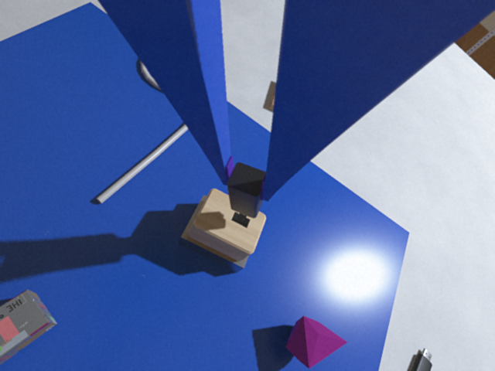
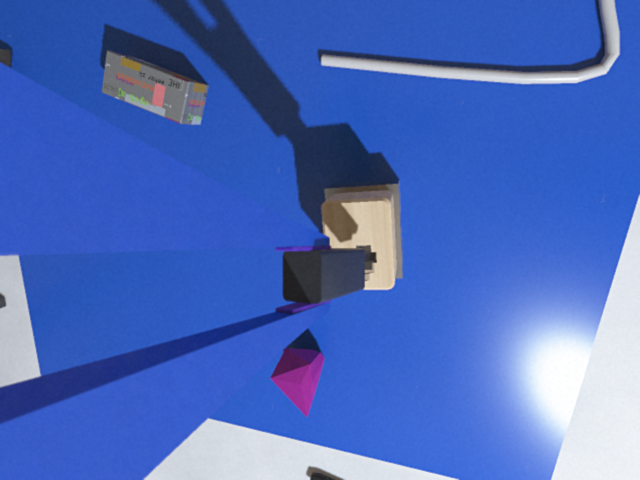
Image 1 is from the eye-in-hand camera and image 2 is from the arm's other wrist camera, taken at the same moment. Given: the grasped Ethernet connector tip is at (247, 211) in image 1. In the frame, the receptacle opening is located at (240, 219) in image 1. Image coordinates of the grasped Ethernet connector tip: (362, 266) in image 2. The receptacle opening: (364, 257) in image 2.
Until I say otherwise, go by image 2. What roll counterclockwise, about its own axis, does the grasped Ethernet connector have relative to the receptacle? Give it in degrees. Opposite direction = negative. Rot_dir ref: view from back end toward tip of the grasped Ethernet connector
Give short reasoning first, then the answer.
Across its tip, its midline runs from (362, 252) to (362, 279)
Matched to the receptacle, that would run from (362, 252) to (362, 279)
So it's rolled about 0°
Final answer: 0
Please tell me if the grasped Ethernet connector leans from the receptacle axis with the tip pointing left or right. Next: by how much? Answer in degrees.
right, 18°
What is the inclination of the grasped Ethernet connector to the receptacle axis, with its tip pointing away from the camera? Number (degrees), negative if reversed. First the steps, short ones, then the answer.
Tip at (362, 266)
50 mm back along its center line: (305, 275)
If it were straight, that would be at (341, 320)
The difference has a component of 22.9 px closer to the camera
At about 2.86 px/mm, that's 22.9 / 2.86 = 8.0 mm
Its back end leans asin(8.0 / 50) = 9° that way, so its tip points farther from the camera
Final answer: 9
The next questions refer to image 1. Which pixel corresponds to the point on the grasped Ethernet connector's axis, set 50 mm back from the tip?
(247, 181)
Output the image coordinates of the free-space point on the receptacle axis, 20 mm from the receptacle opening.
(251, 208)
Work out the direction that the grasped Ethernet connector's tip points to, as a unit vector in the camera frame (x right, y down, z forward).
[0.00, 0.37, 0.93]
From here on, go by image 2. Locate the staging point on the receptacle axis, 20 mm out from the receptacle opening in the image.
(358, 272)
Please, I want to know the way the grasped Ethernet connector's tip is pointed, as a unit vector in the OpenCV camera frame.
[0.46, 0.00, 0.89]
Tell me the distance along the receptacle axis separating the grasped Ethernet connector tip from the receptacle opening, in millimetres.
13.3 mm
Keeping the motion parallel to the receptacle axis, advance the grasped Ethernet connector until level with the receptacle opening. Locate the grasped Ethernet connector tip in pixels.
(366, 256)
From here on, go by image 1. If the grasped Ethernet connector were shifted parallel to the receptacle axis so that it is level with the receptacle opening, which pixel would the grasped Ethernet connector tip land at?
(240, 218)
